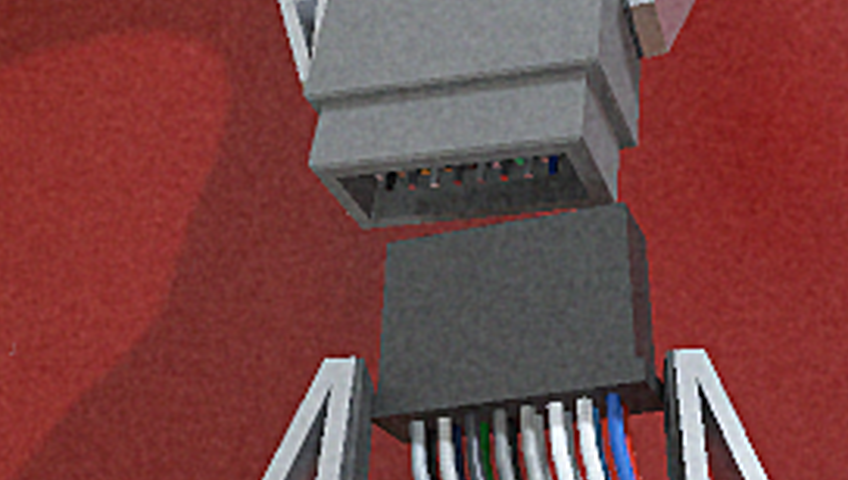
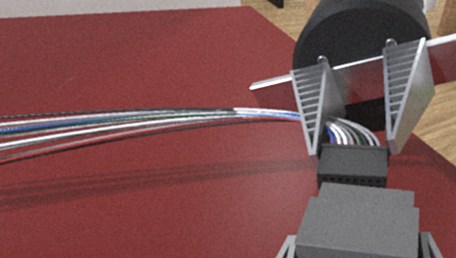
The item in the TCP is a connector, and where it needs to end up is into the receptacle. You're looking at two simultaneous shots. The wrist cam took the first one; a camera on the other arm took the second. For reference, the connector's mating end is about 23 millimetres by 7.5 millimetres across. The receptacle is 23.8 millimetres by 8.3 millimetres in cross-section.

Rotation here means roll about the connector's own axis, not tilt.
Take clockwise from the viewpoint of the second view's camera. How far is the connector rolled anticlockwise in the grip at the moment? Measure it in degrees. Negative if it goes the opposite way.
-17
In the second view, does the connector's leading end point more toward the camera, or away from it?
toward
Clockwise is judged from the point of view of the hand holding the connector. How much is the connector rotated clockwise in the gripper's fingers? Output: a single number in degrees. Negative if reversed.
-17
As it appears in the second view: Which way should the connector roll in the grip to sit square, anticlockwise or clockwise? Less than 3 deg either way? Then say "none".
anticlockwise
